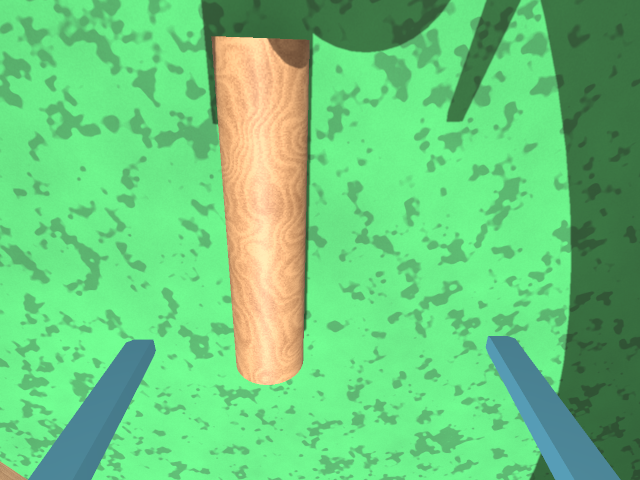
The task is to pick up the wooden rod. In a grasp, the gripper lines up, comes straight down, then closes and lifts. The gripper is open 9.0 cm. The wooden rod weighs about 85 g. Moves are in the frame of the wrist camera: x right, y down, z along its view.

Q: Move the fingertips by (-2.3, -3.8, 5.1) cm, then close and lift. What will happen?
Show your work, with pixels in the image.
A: Open fingertips: (147, 215) and (375, 213)
Their height above the table: 3.1 cm
Way in: clear.
The fingers overlap it by 0.4 cm from their tips.
They meet a corner or a slope.
That's too steep for friction to hold.
Answer: It slips out of the fingers as they lift.

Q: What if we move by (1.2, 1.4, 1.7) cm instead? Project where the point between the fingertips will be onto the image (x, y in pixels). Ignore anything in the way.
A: (360, 374)

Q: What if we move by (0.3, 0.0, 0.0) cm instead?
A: (332, 343)

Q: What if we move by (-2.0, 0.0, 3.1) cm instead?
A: (263, 320)

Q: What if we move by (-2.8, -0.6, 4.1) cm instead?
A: (244, 297)

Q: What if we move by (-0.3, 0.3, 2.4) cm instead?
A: (310, 334)

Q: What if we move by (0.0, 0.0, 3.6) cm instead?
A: (320, 317)

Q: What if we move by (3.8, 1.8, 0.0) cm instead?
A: (461, 410)
